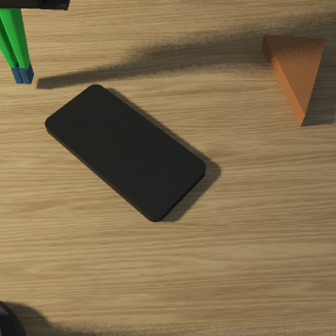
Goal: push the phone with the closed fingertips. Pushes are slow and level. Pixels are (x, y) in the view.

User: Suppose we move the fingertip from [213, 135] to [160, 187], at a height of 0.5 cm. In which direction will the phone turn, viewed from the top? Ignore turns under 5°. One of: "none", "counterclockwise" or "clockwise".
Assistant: clockwise
